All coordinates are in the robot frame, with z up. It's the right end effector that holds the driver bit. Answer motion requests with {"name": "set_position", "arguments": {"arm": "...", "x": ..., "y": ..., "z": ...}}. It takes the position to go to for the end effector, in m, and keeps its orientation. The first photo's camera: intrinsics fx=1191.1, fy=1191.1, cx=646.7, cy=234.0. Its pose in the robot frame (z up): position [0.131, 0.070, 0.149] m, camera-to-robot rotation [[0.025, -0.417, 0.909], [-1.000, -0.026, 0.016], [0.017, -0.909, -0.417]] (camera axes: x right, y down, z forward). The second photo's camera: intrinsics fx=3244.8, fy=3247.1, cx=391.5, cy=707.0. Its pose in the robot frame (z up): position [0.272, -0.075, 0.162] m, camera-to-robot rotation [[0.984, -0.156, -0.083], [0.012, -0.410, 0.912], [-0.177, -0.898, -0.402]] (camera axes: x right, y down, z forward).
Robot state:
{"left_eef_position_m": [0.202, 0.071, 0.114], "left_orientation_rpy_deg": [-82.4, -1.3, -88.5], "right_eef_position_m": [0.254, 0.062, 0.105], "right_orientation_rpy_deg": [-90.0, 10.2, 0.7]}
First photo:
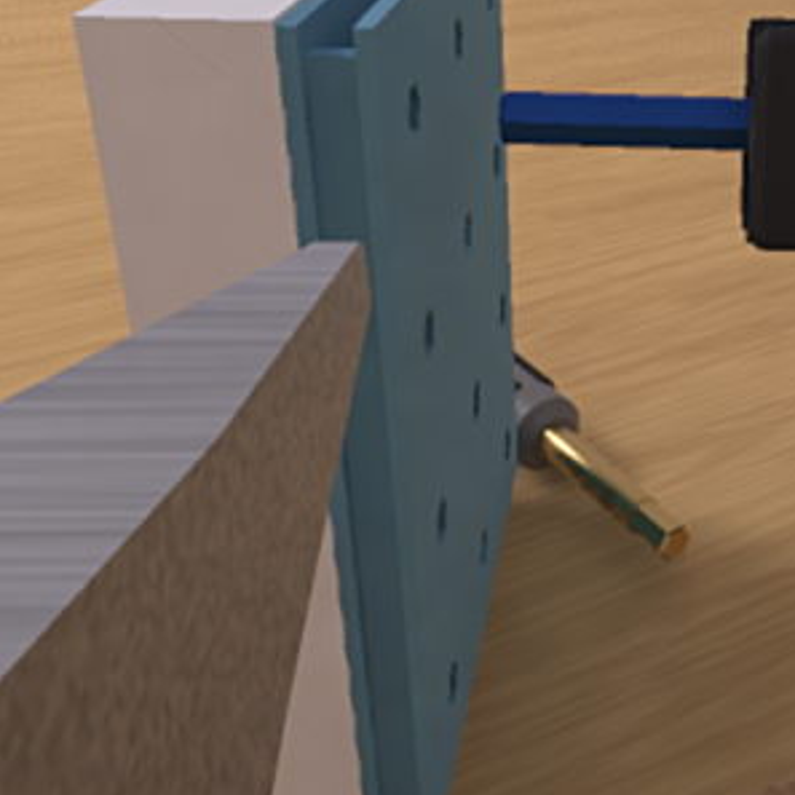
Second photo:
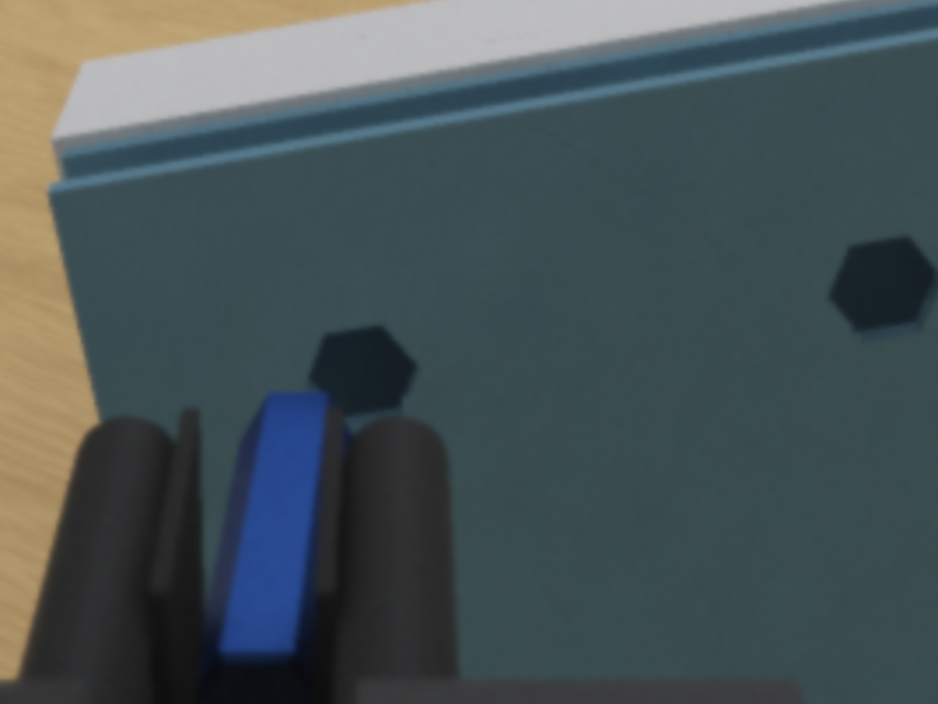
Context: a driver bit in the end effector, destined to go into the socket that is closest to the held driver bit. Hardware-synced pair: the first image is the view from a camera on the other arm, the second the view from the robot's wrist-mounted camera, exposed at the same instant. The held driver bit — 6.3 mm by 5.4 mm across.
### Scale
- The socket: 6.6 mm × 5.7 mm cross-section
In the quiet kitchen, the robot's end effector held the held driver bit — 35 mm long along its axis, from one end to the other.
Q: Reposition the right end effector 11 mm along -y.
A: {"name": "set_position", "arguments": {"arm": "right", "x": 0.254, "y": 0.051, "z": 0.105}}
